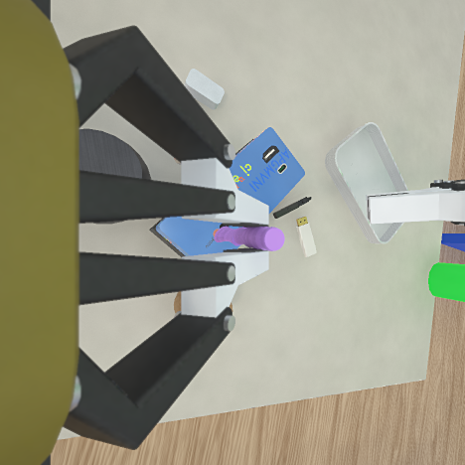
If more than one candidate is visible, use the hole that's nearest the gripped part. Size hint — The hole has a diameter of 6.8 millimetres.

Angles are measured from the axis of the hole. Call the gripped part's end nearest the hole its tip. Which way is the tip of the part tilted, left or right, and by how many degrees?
Left, 3 degrees
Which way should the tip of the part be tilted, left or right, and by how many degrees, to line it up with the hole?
Right, 3 degrees
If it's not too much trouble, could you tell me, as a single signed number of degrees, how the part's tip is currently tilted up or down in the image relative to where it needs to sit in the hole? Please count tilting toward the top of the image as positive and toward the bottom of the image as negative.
+2°
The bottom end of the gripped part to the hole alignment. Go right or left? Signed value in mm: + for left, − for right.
-12
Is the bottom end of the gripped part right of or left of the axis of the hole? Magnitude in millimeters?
Left, 12 mm
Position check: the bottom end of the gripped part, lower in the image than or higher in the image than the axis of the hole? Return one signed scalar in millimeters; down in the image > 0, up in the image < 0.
5
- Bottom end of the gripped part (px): (218, 233)
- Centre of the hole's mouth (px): (224, 227)
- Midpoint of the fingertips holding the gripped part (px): (256, 237)
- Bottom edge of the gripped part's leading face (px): (218, 239)
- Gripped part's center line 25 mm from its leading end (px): (233, 235)
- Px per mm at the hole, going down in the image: 1.4
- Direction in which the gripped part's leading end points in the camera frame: [-0.58, -0.04, 0.81]
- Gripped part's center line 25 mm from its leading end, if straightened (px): (231, 233)
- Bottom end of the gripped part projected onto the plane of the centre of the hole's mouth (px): (207, 234)
